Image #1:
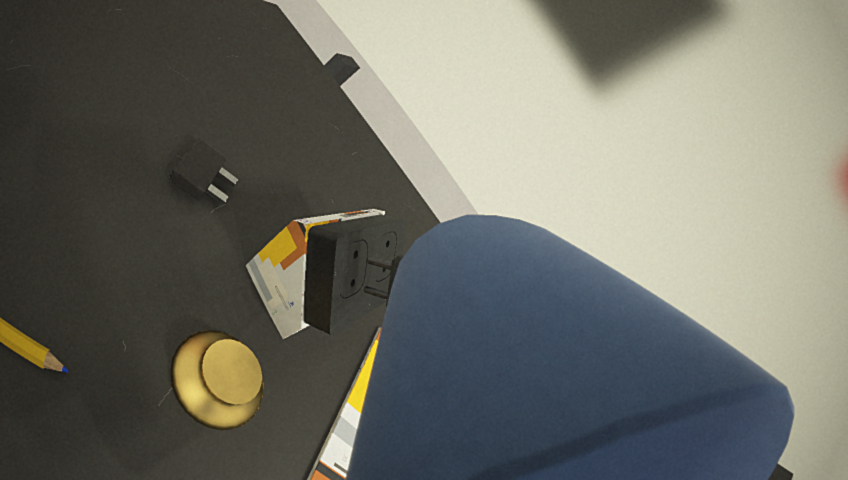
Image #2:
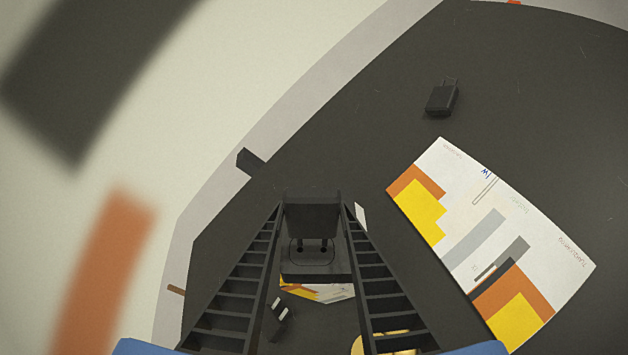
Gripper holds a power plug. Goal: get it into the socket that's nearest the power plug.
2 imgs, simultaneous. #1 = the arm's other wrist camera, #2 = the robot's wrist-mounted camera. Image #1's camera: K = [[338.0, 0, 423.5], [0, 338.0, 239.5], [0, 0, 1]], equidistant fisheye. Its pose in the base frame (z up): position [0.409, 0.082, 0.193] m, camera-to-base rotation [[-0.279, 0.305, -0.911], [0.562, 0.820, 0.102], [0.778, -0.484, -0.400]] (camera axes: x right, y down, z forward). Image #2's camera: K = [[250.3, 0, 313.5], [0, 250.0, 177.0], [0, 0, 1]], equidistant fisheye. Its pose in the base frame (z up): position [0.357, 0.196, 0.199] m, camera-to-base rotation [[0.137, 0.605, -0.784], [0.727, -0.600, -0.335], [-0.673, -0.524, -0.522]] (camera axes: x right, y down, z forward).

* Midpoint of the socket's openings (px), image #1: [354, 269]
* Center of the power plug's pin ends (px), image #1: [366, 274]
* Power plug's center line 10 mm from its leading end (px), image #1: [381, 279]
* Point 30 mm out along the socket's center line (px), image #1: [396, 282]
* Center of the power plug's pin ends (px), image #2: [312, 245]
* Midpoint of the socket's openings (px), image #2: [311, 249]
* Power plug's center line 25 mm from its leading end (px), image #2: [312, 226]
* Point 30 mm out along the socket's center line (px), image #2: [311, 229]
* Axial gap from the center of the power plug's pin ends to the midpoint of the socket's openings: 10 mm
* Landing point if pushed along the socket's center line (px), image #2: [312, 251]
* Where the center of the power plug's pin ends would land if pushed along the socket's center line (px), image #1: [353, 270]
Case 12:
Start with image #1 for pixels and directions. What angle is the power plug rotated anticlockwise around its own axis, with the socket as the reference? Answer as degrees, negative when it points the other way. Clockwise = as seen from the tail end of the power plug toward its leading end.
0
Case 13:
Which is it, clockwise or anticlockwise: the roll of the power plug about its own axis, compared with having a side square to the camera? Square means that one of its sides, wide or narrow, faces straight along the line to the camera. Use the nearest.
Anticlockwise
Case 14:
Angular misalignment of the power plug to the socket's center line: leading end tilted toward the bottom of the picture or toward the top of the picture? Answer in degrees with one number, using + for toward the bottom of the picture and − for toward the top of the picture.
1
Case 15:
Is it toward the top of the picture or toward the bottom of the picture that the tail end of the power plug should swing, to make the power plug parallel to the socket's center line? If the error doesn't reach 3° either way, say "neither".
neither
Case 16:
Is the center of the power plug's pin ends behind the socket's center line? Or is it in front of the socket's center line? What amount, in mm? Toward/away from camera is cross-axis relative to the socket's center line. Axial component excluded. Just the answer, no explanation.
1 mm in front
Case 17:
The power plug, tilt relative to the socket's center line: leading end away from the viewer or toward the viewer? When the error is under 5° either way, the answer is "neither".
neither
